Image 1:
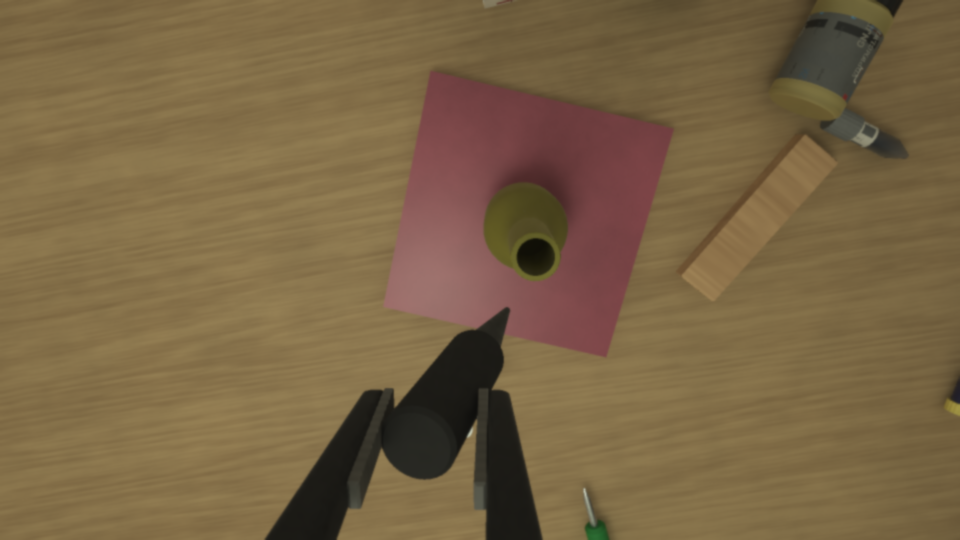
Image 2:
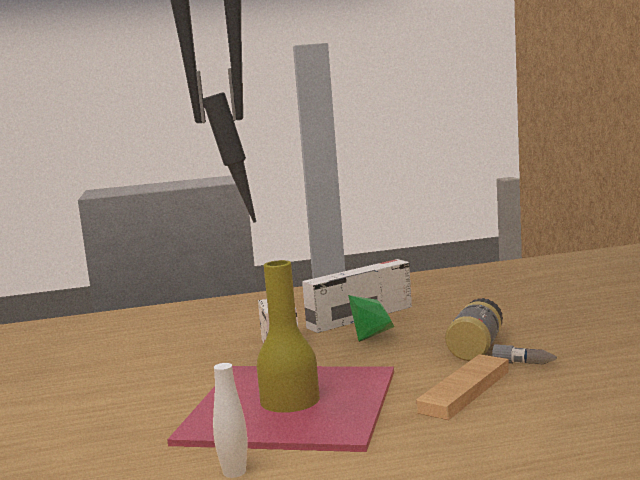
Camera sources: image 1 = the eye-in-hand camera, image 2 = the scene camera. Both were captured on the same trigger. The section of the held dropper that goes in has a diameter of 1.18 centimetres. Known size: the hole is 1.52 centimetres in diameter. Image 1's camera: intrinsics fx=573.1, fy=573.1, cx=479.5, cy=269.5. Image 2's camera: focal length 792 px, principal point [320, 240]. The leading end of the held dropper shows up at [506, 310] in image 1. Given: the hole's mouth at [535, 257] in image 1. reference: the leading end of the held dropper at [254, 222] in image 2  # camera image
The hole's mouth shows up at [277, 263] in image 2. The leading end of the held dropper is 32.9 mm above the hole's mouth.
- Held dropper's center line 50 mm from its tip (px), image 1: [469, 366]
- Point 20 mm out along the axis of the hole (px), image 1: [539, 268]
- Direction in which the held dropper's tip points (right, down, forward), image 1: [0.24, -0.22, 0.95]
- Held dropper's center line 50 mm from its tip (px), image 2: [232, 153]
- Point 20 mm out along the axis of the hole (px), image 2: [274, 235]
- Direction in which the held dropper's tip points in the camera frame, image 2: [0.29, 0.93, 0.21]
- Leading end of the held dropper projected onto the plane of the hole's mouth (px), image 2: [259, 268]
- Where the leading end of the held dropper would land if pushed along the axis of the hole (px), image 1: [505, 286]
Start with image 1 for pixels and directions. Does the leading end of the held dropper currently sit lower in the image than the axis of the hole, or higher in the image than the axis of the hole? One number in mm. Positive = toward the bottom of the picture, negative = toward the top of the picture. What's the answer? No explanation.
12
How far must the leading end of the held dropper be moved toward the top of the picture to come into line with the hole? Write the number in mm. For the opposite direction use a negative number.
12
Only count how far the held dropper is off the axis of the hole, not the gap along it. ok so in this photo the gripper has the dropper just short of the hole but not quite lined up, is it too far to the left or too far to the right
too far to the left
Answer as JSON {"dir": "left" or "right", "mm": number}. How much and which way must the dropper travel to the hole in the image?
{"dir": "right", "mm": 12}
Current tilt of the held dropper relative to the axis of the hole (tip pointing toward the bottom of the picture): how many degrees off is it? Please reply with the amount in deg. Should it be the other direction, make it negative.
-1
